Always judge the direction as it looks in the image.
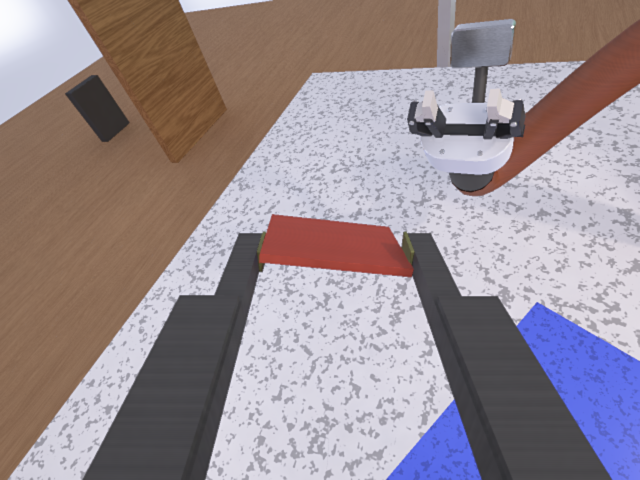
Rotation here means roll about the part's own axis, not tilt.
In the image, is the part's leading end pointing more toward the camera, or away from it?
away

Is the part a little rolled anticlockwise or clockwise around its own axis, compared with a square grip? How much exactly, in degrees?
clockwise, 7°

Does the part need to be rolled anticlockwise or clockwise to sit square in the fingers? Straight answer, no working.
anticlockwise
